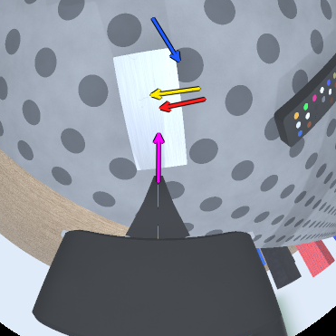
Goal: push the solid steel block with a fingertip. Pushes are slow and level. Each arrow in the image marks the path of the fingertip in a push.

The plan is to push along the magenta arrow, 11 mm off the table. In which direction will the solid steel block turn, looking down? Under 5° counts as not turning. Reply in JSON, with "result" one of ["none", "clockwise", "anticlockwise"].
{"result": "none"}
